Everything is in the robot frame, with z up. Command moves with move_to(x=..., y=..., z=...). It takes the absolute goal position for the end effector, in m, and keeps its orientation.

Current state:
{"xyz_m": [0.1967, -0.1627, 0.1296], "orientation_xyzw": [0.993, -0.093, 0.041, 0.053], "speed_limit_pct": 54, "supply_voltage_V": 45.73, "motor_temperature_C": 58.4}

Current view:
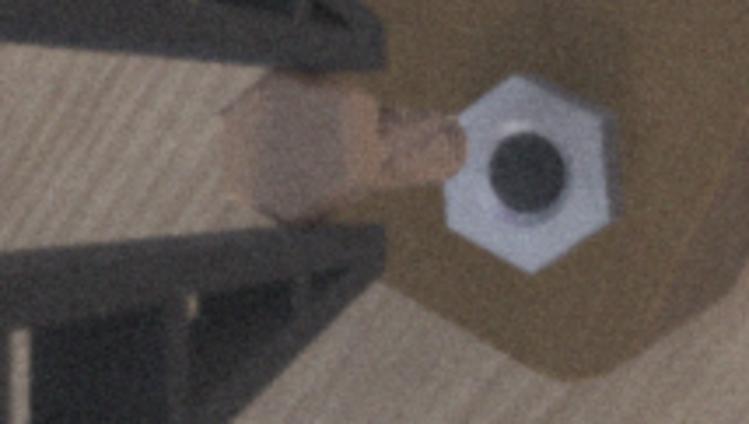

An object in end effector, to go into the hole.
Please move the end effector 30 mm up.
move_to(x=0.1967, y=-0.1627, z=0.1596)
